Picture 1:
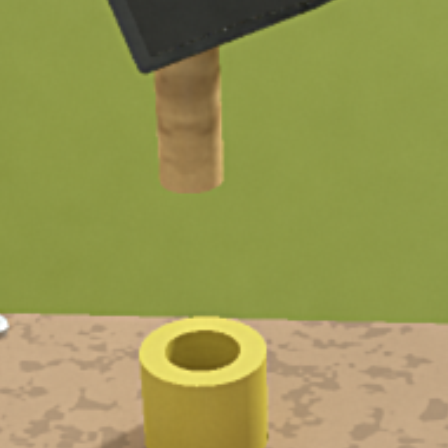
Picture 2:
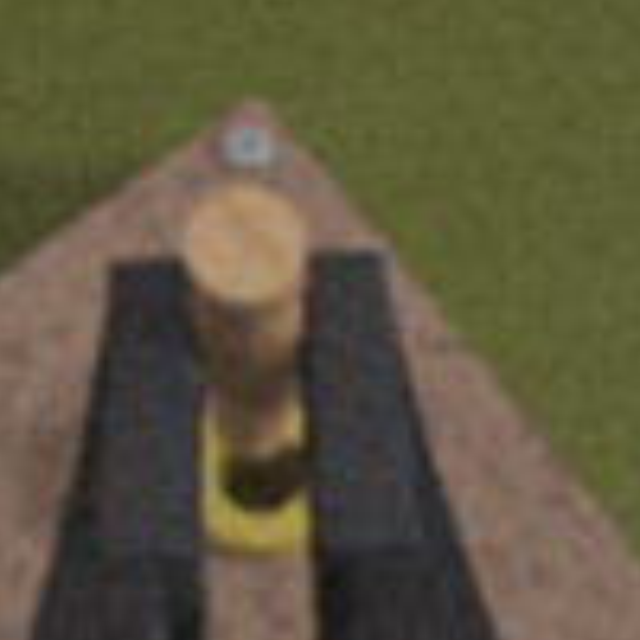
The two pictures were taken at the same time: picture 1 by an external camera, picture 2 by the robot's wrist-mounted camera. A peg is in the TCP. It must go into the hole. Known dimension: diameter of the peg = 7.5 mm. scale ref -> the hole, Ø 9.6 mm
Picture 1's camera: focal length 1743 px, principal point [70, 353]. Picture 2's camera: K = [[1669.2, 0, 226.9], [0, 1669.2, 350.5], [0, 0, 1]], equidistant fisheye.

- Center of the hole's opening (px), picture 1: [202, 350]
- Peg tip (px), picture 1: [191, 178]
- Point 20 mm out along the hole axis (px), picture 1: [196, 210]
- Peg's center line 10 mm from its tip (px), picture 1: [188, 101]
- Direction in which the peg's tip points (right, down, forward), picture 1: [0.08, 0.84, 0.54]
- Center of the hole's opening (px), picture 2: [260, 471]
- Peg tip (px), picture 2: [251, 418]
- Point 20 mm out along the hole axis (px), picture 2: [259, 429]
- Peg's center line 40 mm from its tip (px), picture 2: [246, 284]
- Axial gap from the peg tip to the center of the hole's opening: 24 mm
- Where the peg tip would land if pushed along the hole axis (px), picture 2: [254, 471]
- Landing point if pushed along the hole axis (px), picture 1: [199, 352]

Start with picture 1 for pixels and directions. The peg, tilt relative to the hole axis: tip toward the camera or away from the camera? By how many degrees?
0°

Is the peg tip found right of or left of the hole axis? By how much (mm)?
0 mm

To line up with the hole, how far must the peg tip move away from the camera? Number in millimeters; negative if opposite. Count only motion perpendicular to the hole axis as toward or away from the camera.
1

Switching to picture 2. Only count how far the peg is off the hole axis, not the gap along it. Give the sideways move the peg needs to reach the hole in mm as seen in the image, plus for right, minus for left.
+1 mm

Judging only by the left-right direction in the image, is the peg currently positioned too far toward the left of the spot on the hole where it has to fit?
Yes
